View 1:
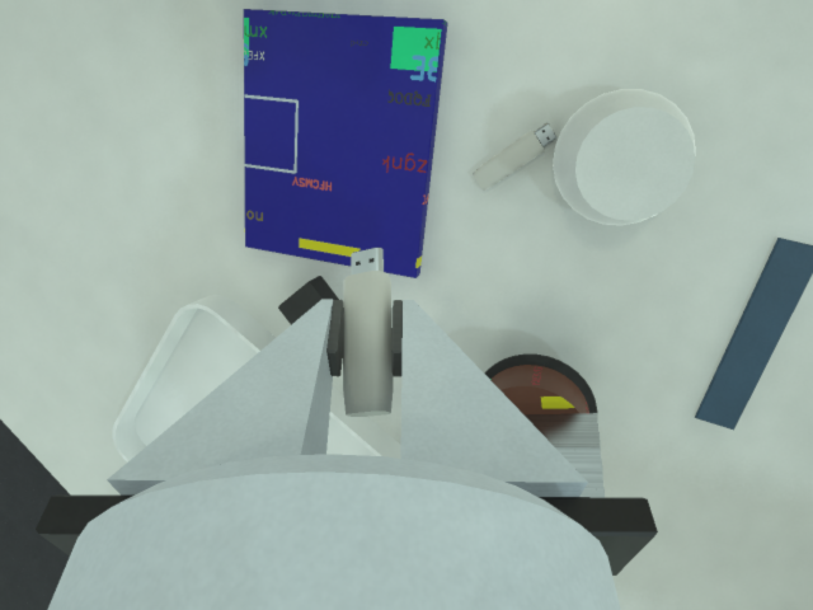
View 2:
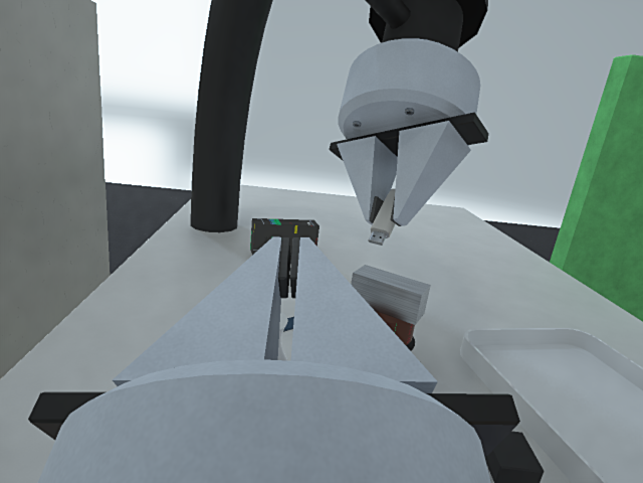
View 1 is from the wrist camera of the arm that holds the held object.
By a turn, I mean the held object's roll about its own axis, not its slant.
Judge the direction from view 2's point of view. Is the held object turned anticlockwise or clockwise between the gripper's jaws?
clockwise
